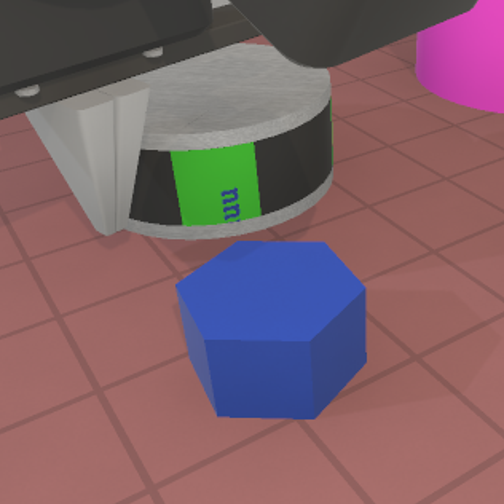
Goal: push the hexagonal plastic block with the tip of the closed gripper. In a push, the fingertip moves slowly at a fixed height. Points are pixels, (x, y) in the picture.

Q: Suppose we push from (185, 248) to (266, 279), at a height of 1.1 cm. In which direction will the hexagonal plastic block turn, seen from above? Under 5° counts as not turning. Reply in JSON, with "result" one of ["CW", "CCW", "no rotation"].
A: {"result": "CW"}

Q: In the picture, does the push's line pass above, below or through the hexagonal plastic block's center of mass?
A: Above it

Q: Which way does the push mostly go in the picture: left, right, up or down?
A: right
